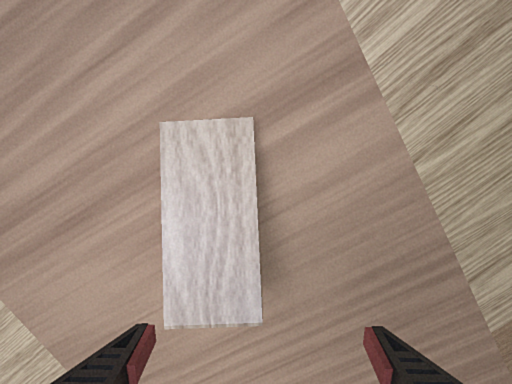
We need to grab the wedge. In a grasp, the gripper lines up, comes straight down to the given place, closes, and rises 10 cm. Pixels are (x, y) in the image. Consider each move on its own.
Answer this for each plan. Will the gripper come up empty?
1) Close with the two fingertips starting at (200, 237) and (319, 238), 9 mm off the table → Yes.
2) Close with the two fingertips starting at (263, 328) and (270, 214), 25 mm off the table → Yes.
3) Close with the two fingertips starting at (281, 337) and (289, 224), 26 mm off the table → Yes.
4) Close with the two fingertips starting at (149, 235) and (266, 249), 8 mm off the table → No.
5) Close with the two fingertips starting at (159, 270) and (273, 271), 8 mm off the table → No.
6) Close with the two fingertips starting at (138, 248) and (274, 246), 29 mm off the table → Yes.
